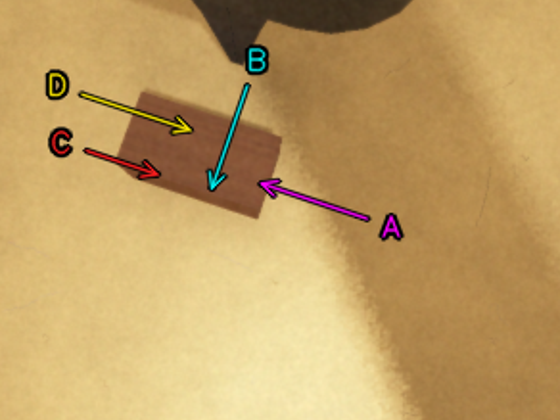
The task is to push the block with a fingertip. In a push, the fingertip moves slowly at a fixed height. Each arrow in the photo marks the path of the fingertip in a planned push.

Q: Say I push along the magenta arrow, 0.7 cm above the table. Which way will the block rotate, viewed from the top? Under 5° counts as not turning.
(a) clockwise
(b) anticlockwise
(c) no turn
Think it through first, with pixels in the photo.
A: The push goes from [367, 218] to [261, 183].
In the photo, it goes mostly left.
The center of mass is at [202, 159]. Projected to the push's height, it's at [204, 164].
The push's line passes through the center of mass.
Pushing left, through the center of mass, slides it with almost no turn.
Answer: c
